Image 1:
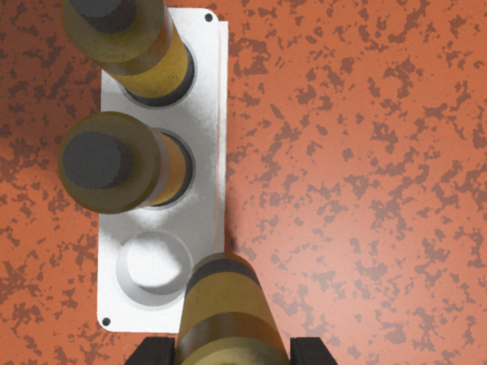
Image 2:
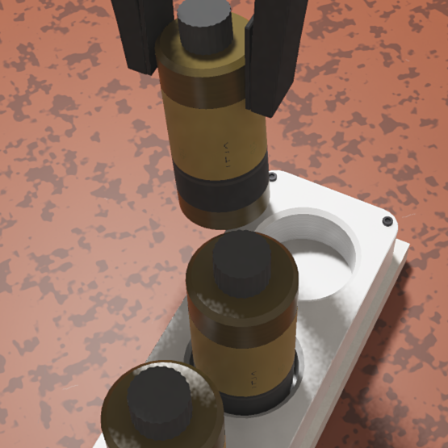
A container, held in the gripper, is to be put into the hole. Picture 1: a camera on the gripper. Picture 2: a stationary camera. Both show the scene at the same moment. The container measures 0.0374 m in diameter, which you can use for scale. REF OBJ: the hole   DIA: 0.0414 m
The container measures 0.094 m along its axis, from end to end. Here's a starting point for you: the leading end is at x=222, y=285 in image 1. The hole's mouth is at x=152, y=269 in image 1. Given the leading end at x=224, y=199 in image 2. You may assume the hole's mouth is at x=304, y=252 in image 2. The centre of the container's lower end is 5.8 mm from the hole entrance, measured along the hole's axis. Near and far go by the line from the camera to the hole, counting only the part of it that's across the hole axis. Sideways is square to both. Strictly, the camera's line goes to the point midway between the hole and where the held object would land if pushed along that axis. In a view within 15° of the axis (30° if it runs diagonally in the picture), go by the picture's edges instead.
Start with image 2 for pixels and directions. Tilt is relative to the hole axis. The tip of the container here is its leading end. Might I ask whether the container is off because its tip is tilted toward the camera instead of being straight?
Yes

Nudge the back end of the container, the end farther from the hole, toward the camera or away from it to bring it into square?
Toward the camera

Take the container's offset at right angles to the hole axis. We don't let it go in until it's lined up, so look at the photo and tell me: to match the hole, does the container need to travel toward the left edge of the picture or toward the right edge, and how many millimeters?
Toward the right edge, 32.4 mm

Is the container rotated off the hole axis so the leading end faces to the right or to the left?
Right

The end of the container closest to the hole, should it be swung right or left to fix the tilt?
It should be swung left.

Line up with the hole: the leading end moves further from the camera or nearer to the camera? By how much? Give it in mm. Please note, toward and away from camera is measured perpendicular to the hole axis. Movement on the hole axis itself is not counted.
21.9 mm nearer

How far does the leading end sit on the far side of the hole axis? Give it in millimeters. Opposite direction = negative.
21.9
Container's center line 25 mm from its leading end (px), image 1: x=224, y=308
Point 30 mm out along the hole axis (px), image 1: x=133, y=287
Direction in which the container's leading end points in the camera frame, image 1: [-0.10, -0.09, 0.99]
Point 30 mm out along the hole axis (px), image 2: x=307, y=208
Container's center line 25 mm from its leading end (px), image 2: x=219, y=155
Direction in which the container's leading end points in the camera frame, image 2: [0.07, 0.67, 0.74]
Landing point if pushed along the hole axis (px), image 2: x=225, y=207
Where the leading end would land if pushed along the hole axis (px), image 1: x=223, y=282
